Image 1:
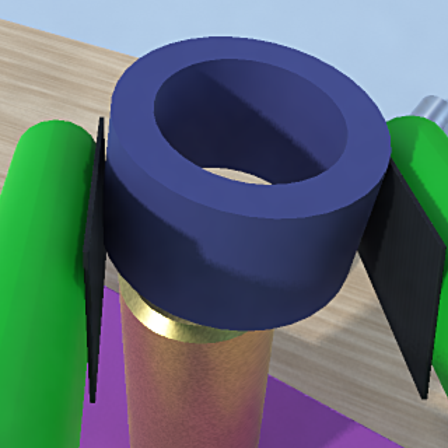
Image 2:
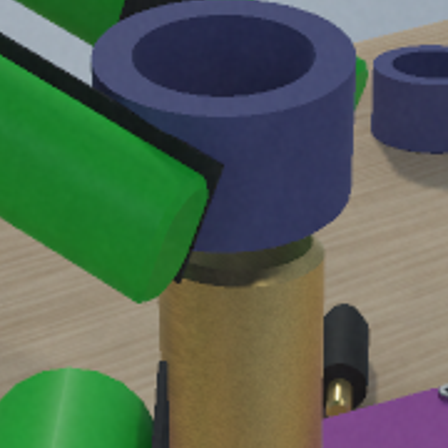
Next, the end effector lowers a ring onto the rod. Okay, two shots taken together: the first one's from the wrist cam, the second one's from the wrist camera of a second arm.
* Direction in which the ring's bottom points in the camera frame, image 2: [0.01, 0.82, 0.57]
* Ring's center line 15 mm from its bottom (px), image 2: [223, 96]
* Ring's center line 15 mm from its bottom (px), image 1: [242, 153]
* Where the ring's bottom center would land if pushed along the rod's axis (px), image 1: [222, 269]
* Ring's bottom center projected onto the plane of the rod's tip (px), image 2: [225, 248]
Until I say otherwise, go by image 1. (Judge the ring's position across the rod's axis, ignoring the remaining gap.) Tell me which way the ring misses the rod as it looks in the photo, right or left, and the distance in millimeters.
Right, 3.7 millimeters
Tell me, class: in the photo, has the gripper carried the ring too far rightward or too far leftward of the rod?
It has carried it too far rightward.
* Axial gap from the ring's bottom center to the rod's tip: 10.1 mm
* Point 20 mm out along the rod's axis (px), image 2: [240, 116]
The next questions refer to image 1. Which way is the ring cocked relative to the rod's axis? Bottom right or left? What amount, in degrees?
6° left
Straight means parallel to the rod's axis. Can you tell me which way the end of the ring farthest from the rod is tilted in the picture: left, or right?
Right
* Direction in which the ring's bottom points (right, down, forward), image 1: [-0.10, 0.78, 0.62]
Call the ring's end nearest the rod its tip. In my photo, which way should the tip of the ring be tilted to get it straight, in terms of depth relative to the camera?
Away from the camera
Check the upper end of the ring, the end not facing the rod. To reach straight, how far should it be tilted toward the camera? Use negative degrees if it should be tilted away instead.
5°
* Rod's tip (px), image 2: [240, 240]
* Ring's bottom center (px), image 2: [224, 186]
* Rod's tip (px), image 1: [199, 265]
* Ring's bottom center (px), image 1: [225, 227]
